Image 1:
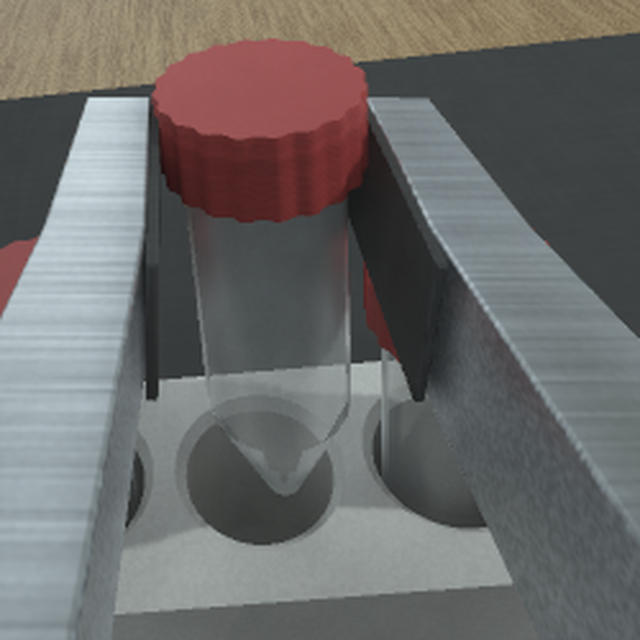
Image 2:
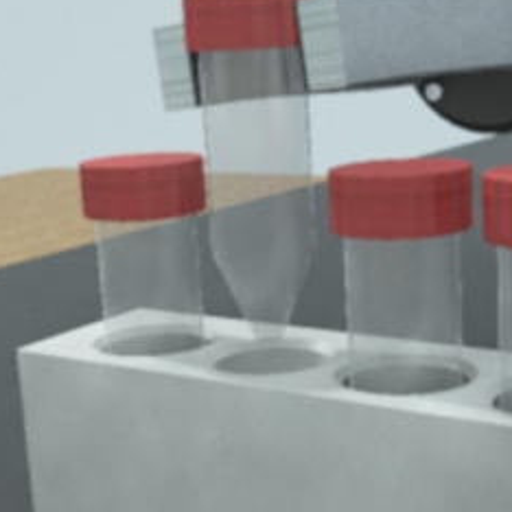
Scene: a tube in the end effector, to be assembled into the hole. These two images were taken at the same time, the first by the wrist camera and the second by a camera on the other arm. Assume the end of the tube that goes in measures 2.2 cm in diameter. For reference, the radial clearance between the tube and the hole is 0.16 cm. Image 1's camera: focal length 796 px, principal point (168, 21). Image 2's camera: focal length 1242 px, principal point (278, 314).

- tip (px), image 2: (269, 339)
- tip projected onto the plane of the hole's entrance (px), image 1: (285, 487)
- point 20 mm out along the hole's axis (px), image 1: (251, 377)
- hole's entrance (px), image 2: (271, 355)
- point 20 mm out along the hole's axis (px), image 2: (266, 262)
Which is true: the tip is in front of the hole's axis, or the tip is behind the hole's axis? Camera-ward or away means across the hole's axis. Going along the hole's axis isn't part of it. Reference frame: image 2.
behind
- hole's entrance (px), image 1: (258, 464)
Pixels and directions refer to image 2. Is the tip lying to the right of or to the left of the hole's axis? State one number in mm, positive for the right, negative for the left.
-0.4
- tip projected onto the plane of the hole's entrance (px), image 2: (269, 348)
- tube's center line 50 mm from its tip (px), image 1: (267, 230)
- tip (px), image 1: (284, 479)
